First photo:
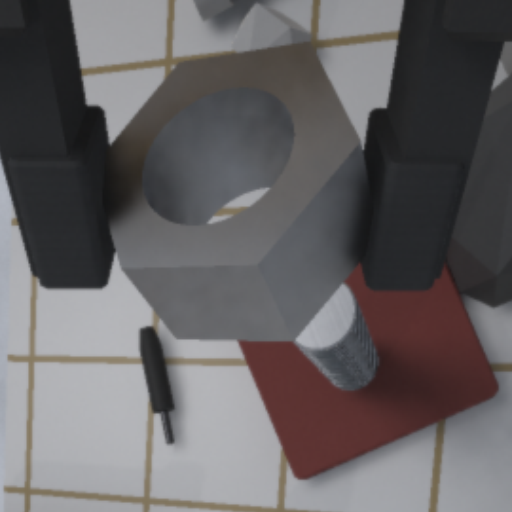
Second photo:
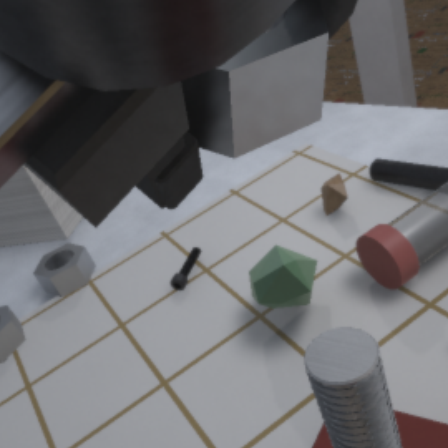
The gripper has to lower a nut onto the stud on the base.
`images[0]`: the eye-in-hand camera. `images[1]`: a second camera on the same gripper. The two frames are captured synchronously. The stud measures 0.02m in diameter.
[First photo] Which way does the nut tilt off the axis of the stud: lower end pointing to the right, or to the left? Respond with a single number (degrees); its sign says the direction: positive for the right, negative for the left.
4
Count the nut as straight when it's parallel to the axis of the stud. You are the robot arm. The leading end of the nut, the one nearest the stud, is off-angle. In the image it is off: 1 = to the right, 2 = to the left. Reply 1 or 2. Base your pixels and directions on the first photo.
1
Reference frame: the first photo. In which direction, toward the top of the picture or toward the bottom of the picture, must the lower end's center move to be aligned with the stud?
Up
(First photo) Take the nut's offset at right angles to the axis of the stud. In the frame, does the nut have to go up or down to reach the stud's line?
It has to go up in the frame.
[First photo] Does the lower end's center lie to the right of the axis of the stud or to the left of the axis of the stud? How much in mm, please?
Right, 2 mm
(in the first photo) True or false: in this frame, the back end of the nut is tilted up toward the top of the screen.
True
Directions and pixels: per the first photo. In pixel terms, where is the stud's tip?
(318, 312)
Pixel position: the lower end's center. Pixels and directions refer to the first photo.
(256, 245)
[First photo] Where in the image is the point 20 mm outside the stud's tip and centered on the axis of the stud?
(304, 289)
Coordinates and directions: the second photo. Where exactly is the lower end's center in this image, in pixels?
(231, 96)
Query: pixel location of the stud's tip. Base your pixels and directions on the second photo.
(340, 353)
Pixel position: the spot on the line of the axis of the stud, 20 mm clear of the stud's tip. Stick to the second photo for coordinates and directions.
(323, 296)
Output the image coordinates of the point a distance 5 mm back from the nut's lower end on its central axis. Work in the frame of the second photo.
(229, 73)
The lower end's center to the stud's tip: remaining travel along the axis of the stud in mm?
71 mm
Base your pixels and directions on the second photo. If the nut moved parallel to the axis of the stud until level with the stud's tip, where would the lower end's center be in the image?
(312, 343)
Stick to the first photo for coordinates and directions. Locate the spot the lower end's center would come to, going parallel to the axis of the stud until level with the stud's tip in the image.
(327, 343)
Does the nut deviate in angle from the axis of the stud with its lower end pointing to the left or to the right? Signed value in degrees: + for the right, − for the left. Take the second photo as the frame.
-13
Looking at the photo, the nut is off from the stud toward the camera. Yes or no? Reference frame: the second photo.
No
